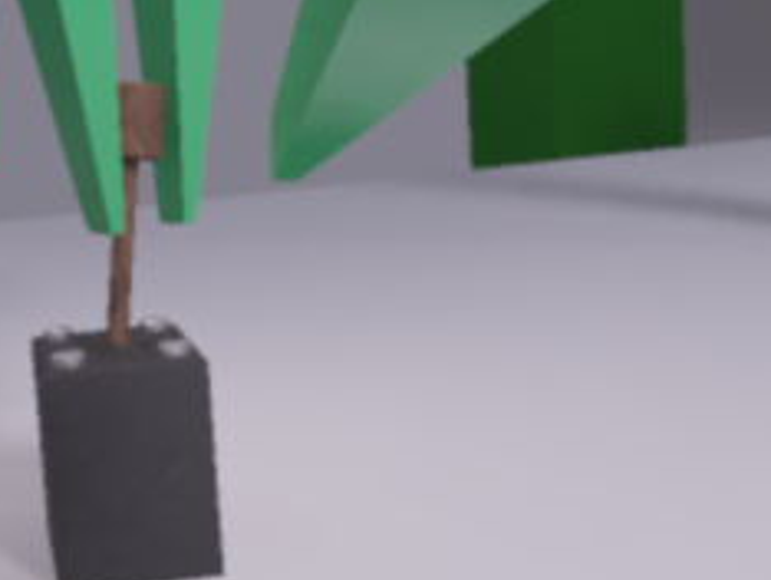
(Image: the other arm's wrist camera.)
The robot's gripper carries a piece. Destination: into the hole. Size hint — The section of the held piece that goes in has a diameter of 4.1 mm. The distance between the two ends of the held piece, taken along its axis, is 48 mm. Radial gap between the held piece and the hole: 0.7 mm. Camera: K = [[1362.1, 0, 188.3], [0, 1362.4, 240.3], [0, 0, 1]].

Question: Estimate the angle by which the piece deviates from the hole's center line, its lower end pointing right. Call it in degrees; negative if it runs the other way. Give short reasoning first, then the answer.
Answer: Lower end at (116, 345)
30 mm back along its center line: (126, 181)
If it were straight, that would be at (103, 182)
The difference has a component of 22.5 px right
At about 5.51 px/mm, that's 22.5 / 5.51 = 4.1 mm
Its upper end leans asin(4.1 / 30) = 8° that way, so its lower end points left
=> -8
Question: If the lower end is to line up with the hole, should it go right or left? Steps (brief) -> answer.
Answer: Lower end at (116, 345), hole at (152, 344)
Gap along the axis ≈ 2.2 mm
Pushed straight in, it lands at (117, 357)
Its miss has a component of 35.8 px left
Scale that way ≈ 5.35 px/mm
Offset = 35.8 / 5.35 = 6.7 mm
=> right
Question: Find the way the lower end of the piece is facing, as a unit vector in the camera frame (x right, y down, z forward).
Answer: [-0.06, 1.00, 0.01]
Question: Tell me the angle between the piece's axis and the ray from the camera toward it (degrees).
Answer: 85°
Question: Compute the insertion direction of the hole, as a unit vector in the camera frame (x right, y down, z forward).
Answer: [0.07, 0.99, 0.12]
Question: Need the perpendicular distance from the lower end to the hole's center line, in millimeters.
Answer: 11.9 mm
